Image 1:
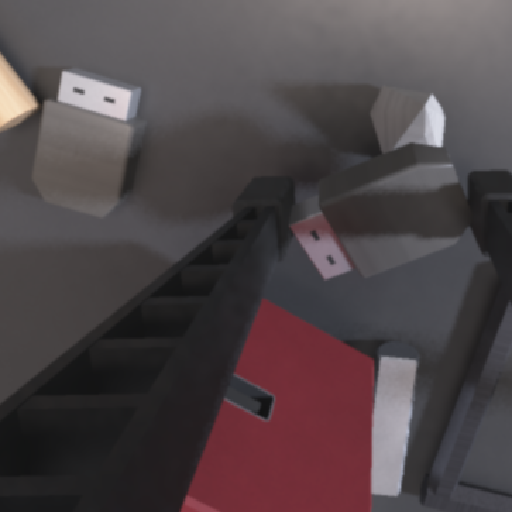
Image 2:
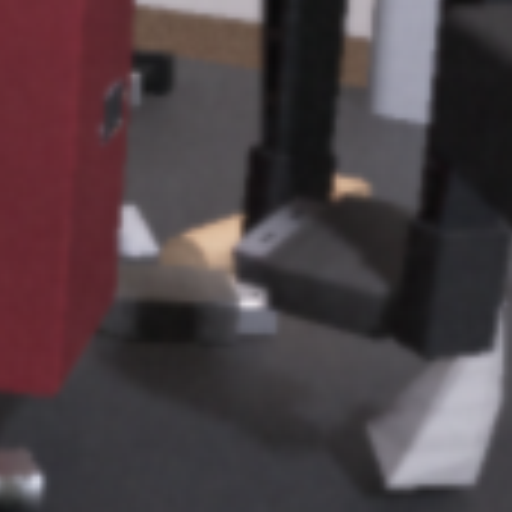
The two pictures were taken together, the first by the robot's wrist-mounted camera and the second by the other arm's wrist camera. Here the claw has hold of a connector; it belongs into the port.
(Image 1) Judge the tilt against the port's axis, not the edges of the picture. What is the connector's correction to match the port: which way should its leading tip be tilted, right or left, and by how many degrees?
Right, 35 degrees

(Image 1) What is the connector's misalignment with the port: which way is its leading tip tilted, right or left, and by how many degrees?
Left, 35 degrees

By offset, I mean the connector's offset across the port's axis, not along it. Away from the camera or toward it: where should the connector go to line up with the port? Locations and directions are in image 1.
Toward it

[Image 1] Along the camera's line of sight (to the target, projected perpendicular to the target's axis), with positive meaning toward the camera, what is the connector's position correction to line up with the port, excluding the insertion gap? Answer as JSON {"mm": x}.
{"mm": 18.3}

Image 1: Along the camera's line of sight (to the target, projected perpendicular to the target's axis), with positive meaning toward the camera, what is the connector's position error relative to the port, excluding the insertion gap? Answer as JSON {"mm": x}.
{"mm": -18.3}
